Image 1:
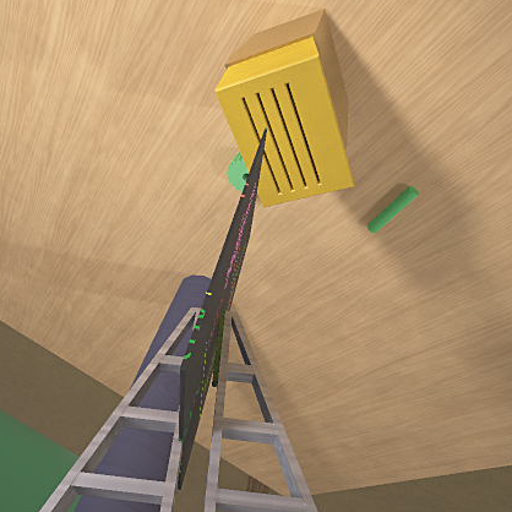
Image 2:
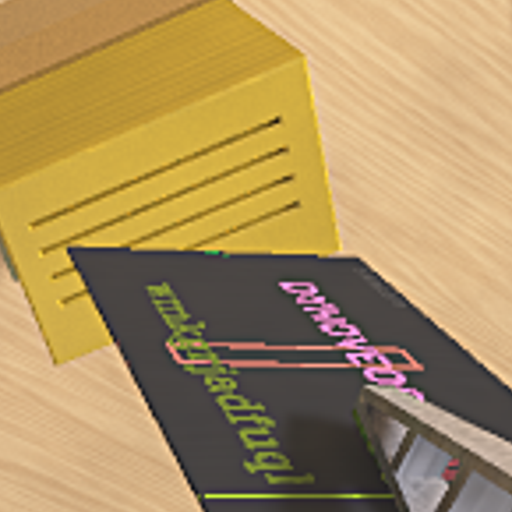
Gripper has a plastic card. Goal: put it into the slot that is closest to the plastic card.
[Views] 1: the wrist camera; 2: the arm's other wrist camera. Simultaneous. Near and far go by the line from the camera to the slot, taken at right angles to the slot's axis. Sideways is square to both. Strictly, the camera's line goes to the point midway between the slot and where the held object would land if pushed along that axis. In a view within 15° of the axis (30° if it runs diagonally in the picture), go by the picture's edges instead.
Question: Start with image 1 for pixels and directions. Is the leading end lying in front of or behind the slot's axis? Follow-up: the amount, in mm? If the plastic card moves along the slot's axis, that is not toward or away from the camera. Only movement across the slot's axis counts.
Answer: in front, 0.1 mm
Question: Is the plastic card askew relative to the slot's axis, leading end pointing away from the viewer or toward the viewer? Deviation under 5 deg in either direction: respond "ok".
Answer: ok
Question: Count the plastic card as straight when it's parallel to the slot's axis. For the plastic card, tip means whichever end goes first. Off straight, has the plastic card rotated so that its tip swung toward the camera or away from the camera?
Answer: Toward the camera
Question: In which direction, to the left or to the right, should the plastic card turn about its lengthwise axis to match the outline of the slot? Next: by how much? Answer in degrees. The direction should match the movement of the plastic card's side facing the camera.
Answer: left, 27 deg
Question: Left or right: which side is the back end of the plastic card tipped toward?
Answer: Left
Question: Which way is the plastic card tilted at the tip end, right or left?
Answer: Right
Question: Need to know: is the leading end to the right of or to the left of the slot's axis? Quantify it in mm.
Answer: left, 0.1 mm
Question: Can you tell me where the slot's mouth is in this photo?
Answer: [262, 149]
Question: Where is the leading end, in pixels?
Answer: [256, 187]
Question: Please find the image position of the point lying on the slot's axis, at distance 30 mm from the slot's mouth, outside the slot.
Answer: [257, 182]
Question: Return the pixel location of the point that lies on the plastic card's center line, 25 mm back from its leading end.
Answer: [244, 229]
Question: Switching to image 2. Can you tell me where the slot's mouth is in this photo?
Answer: [153, 175]
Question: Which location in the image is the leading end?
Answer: [214, 253]
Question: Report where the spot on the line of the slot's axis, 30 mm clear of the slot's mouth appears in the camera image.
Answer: [206, 243]
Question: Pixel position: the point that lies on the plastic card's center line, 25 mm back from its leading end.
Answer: [267, 316]
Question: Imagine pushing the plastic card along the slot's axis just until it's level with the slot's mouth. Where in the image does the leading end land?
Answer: [154, 174]
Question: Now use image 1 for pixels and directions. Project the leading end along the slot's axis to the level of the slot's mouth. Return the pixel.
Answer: [262, 148]
